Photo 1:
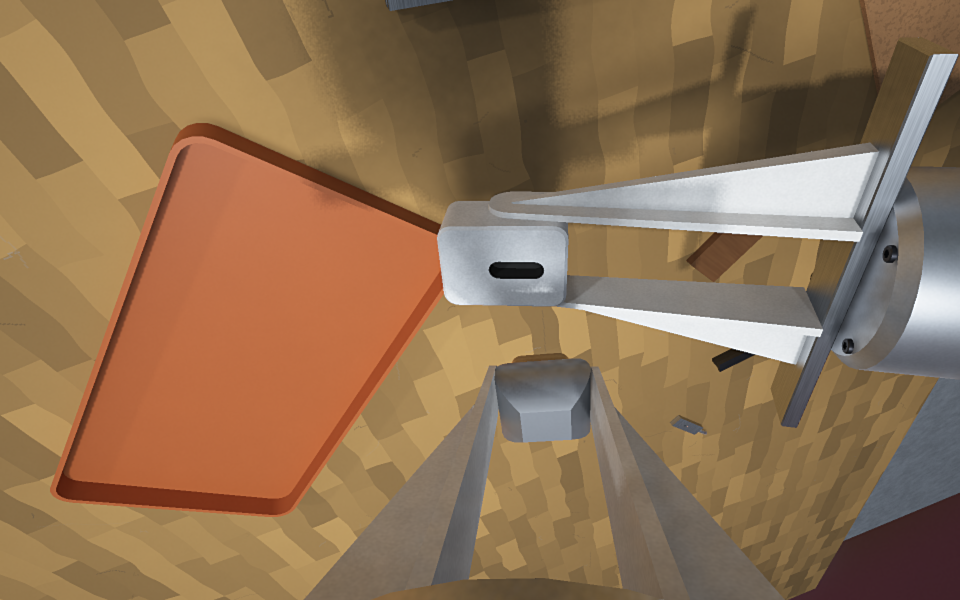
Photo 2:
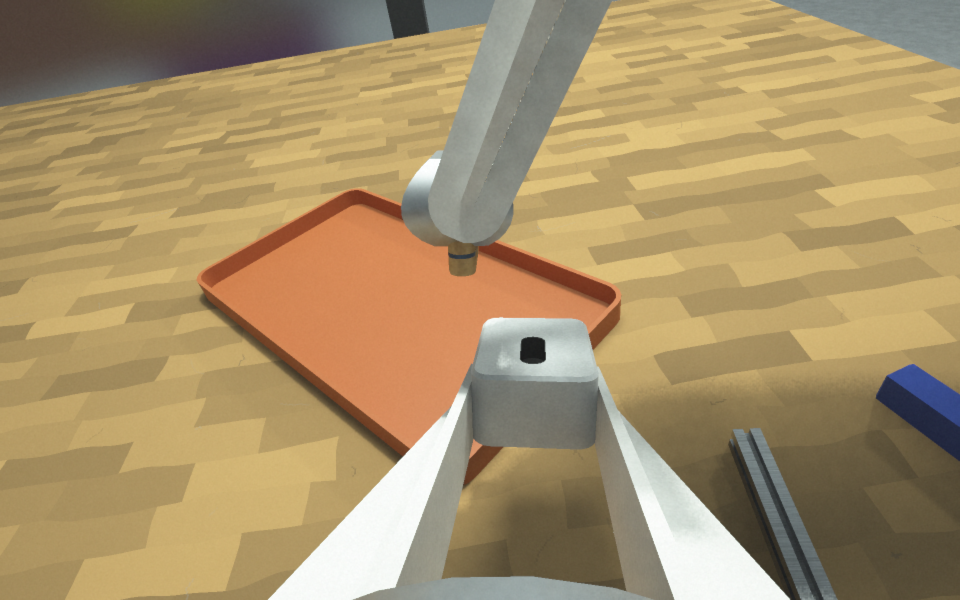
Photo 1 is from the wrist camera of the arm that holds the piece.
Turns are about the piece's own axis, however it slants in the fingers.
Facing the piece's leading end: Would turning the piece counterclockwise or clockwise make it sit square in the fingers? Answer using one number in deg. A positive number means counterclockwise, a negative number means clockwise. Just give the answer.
3

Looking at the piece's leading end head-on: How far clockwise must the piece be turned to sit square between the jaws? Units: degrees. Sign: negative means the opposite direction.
-3
